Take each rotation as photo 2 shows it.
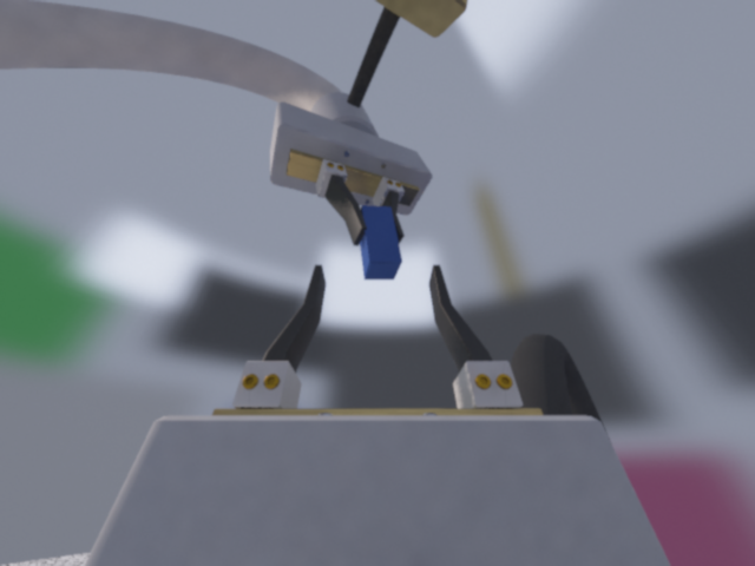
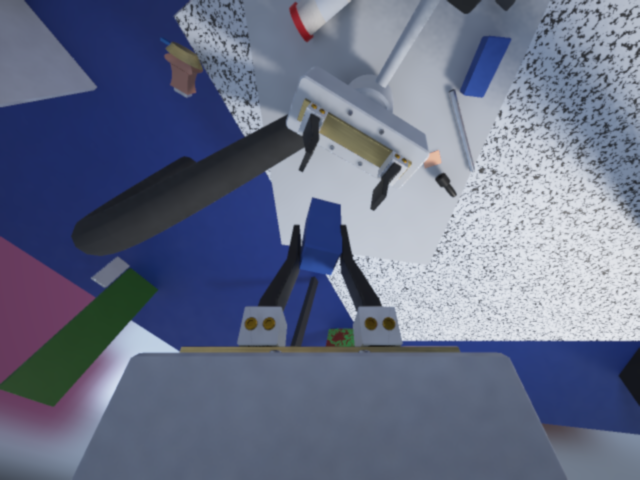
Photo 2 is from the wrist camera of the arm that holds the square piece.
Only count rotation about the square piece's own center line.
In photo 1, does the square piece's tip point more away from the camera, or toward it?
Toward
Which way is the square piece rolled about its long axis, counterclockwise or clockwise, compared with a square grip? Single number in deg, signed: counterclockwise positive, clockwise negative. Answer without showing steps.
-15
